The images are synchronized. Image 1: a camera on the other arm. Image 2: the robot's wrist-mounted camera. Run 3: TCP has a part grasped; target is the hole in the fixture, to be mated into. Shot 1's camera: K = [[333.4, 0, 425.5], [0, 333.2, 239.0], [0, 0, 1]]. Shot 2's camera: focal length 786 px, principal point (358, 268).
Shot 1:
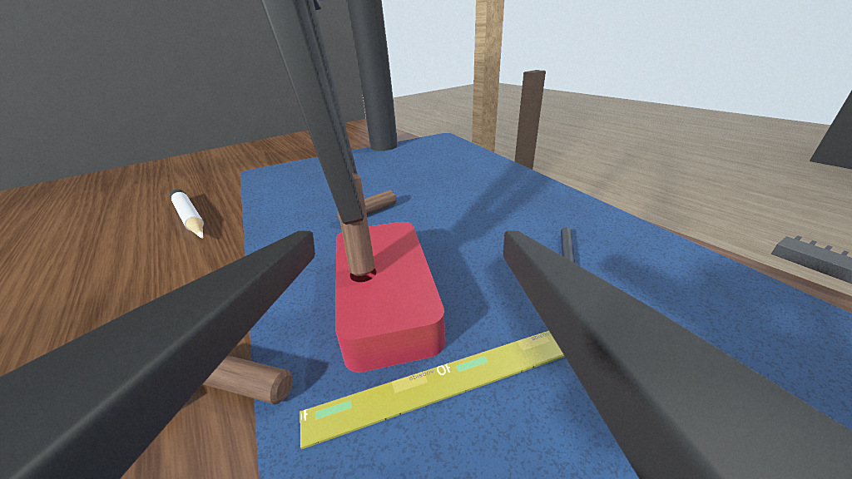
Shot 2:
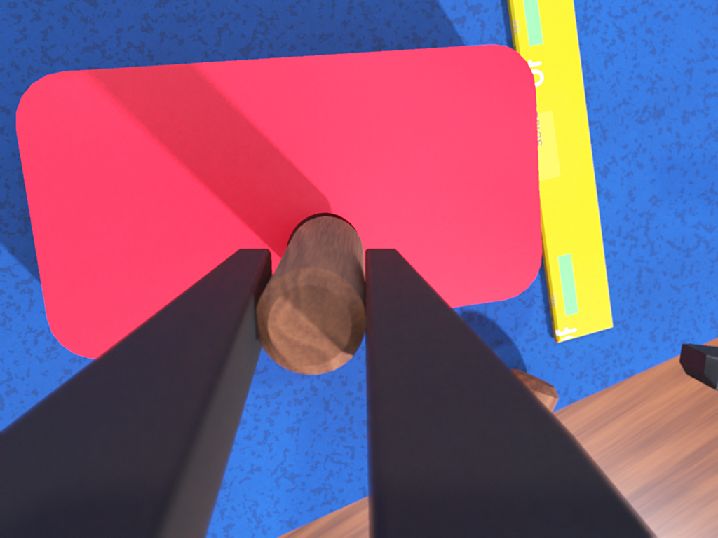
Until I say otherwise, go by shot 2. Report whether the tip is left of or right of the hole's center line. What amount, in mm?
0 mm
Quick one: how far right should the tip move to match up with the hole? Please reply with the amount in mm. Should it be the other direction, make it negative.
0
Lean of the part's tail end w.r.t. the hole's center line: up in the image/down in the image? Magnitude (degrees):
1 degree down
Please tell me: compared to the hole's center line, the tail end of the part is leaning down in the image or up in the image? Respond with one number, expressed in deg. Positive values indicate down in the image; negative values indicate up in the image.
1
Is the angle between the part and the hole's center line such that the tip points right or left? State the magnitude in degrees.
15 degrees right
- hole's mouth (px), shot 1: (363, 273)
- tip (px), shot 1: (362, 271)
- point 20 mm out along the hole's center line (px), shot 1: (358, 246)
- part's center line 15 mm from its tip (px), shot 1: (358, 248)
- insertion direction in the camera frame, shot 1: [0.05, 0.84, 0.54]
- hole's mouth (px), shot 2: (324, 250)
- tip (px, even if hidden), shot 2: (326, 251)
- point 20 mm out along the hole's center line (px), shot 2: (347, 266)
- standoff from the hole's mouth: 2 mm
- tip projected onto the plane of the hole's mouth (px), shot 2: (325, 250)
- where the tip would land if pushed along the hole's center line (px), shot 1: (363, 273)
